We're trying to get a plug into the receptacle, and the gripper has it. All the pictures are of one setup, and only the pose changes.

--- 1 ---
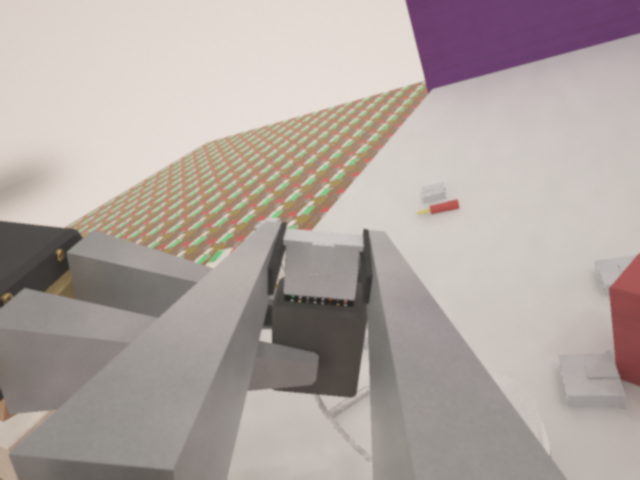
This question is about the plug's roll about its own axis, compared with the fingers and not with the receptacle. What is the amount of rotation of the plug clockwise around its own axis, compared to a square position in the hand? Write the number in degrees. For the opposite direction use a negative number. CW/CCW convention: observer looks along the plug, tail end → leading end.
0
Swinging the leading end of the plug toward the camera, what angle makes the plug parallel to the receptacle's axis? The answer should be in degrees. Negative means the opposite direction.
0
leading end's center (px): (319, 291)
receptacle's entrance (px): (319, 297)
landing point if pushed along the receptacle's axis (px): (319, 297)

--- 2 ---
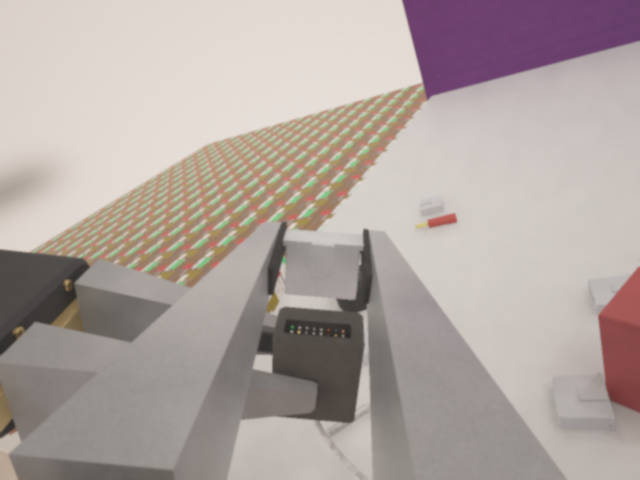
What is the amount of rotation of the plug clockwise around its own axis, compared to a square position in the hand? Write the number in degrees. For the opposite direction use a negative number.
0
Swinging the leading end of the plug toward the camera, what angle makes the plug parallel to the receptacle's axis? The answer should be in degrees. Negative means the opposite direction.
0
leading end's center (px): (320, 291)
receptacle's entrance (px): (317, 328)
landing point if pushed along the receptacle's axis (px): (317, 328)

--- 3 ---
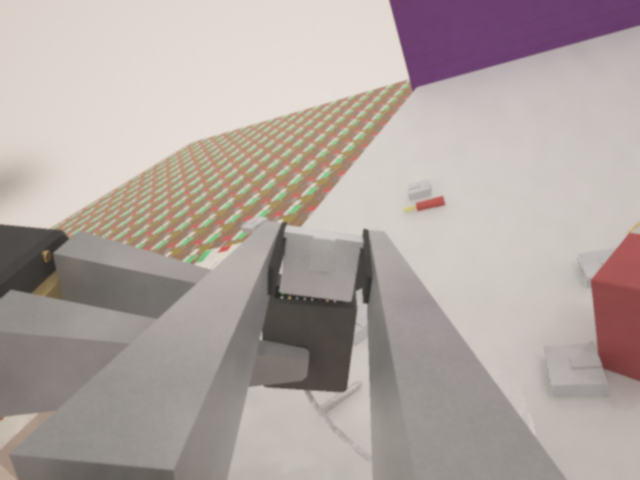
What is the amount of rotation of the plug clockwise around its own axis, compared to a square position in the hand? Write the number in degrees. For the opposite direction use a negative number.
-2
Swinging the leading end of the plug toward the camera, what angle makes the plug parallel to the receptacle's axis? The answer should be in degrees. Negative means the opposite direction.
-11
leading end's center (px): (315, 292)
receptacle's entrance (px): (308, 293)
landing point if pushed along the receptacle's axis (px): (314, 302)

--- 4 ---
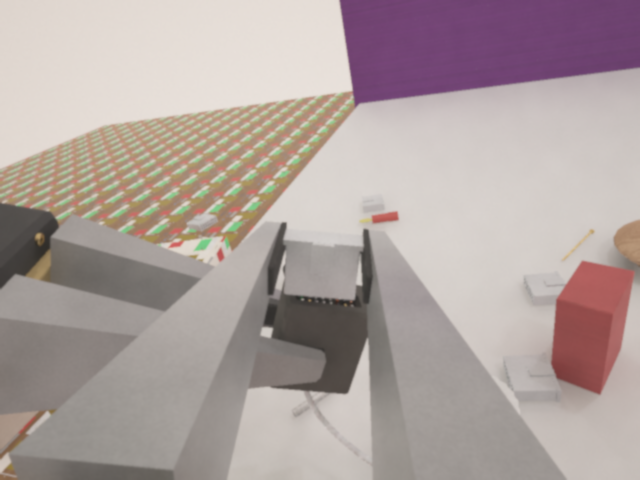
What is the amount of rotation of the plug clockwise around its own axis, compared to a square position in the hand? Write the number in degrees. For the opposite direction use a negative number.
0
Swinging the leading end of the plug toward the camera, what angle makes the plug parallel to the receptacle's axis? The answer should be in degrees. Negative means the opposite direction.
3
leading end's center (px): (319, 291)
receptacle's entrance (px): (328, 297)
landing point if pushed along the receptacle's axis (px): (316, 303)

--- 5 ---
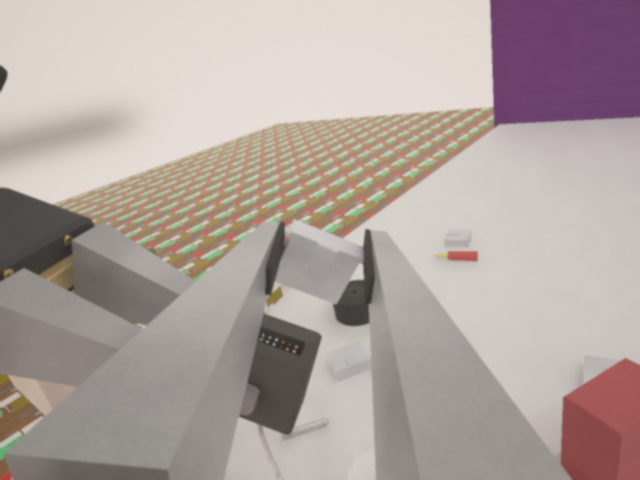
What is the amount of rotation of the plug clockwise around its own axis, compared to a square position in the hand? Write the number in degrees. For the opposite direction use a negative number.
1
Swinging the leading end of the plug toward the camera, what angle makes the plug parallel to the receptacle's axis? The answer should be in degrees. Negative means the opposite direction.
2
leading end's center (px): (305, 286)
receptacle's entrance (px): (272, 338)
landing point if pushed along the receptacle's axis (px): (292, 340)

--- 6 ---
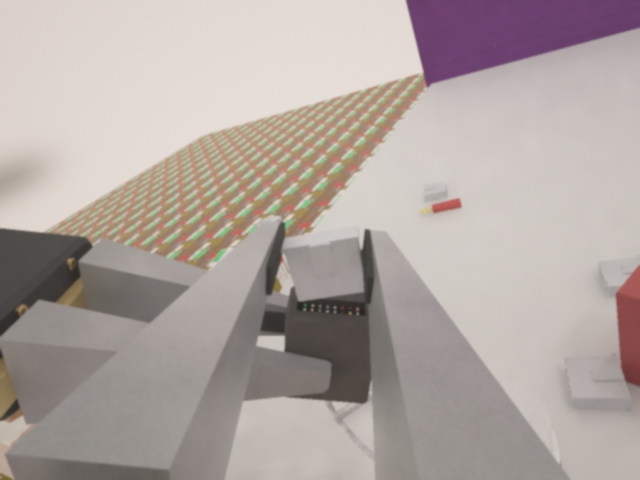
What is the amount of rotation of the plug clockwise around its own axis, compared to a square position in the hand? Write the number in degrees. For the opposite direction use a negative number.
0
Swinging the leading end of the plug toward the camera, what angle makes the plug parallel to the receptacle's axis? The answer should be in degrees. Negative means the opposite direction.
-1
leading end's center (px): (332, 290)
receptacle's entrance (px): (331, 306)
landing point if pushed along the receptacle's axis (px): (331, 306)

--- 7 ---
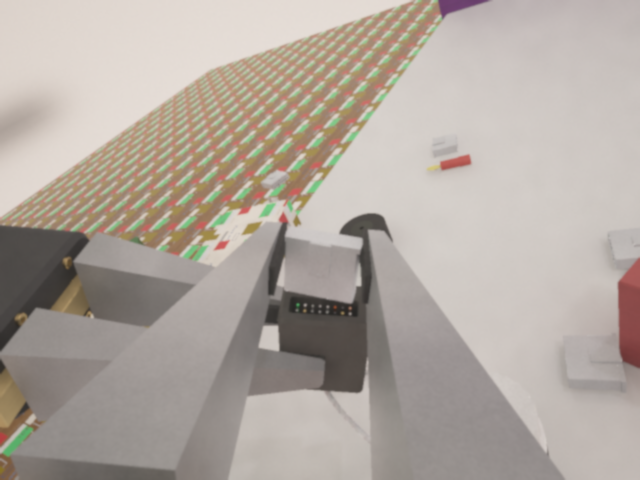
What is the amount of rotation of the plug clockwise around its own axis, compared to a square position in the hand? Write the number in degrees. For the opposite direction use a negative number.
11
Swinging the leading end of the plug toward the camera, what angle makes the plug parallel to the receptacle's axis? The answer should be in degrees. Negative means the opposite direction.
-9
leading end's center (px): (319, 291)
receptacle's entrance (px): (323, 306)
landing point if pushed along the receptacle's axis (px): (319, 303)

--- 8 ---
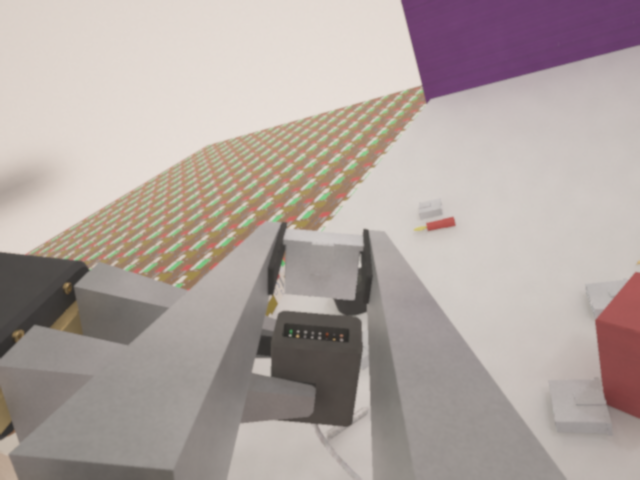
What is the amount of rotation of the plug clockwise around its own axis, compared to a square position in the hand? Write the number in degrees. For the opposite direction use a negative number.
0
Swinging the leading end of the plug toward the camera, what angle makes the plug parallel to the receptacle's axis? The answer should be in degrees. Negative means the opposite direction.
0
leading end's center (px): (319, 291)
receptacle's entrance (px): (316, 332)
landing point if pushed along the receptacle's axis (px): (316, 332)
